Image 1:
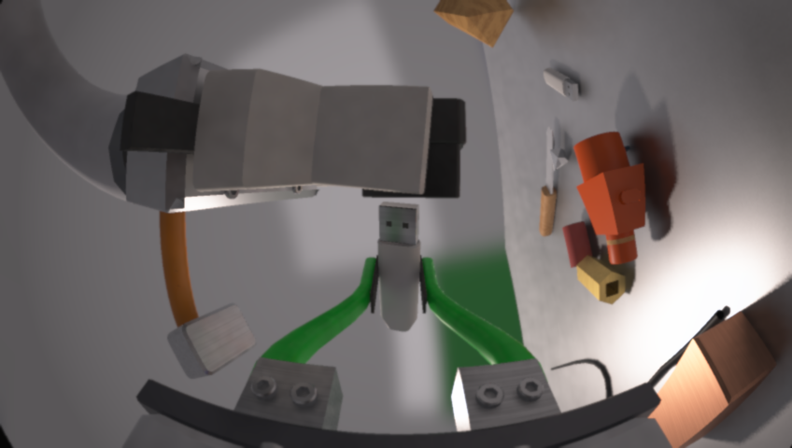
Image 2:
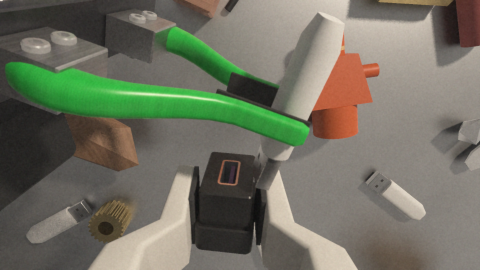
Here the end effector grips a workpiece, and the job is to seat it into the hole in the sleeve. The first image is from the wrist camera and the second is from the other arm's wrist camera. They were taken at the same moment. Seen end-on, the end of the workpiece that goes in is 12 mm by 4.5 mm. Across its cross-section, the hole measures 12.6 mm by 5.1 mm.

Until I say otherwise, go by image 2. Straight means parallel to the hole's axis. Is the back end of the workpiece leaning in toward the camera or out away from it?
toward

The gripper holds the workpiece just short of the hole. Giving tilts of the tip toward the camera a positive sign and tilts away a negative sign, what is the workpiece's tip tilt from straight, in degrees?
-3°

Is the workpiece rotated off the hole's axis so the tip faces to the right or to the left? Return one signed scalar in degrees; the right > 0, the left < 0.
-14

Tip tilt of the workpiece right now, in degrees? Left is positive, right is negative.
+14°

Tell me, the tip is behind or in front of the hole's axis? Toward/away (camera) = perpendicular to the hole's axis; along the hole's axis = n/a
in front

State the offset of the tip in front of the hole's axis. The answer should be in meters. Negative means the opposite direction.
0.006

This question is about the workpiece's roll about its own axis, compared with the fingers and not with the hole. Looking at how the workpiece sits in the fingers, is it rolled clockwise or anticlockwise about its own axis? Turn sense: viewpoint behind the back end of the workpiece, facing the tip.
anticlockwise

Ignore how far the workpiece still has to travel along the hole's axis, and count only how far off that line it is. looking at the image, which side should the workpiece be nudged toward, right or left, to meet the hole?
left

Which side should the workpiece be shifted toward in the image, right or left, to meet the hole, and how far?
Left, 10 mm

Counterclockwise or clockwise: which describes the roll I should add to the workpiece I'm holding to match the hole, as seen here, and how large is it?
Clockwise, 7°.

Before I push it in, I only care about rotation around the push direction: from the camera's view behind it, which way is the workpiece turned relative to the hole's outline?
Counterclockwise

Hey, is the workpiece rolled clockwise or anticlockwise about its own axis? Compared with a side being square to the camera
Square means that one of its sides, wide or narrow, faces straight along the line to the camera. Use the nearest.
anticlockwise
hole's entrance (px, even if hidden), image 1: [412, 196]
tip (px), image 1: [399, 204]
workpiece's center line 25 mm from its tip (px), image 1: [399, 273]
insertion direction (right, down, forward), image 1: [0.00, -0.99, -0.12]
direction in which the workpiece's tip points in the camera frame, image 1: [0.00, -0.93, -0.36]
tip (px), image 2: [260, 176]
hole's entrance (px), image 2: [229, 172]
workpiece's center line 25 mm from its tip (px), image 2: [290, 109]
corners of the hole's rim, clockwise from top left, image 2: [224, 160], [238, 162], [235, 184], [219, 182]
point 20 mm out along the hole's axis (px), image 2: [231, 119]
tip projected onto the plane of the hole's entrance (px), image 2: [259, 184]
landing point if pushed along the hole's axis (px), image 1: [399, 194]

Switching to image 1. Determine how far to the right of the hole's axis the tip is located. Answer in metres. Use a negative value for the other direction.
-0.004

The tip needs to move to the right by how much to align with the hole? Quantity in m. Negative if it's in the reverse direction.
0.004
